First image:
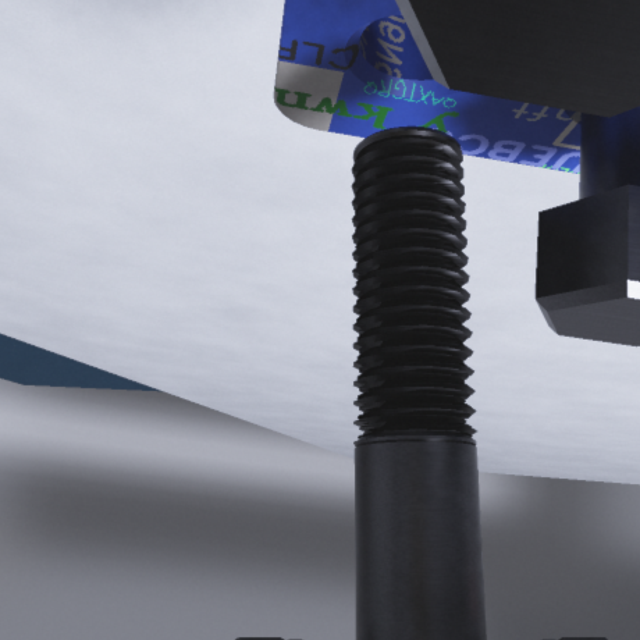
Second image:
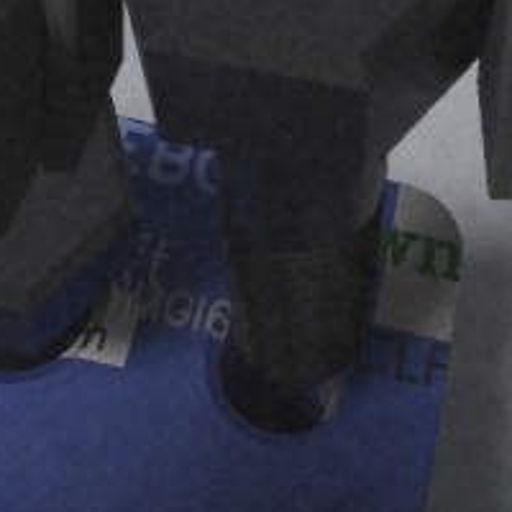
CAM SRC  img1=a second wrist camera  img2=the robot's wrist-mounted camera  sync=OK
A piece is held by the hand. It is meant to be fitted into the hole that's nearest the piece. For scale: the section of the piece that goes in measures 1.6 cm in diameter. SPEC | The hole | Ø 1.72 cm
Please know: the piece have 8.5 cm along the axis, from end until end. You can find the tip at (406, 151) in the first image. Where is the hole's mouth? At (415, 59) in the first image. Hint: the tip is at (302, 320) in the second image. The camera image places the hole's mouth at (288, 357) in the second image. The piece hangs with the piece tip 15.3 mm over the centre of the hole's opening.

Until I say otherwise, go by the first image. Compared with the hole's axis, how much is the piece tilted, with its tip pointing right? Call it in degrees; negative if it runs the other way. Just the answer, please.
-6.4
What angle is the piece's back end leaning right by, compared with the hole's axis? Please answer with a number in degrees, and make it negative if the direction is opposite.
6.4
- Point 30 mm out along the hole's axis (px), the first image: (397, 249)
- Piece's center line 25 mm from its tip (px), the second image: (302, 238)
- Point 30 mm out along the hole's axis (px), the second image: (317, 270)
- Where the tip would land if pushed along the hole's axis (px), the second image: (288, 361)
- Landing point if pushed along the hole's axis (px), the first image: (415, 58)
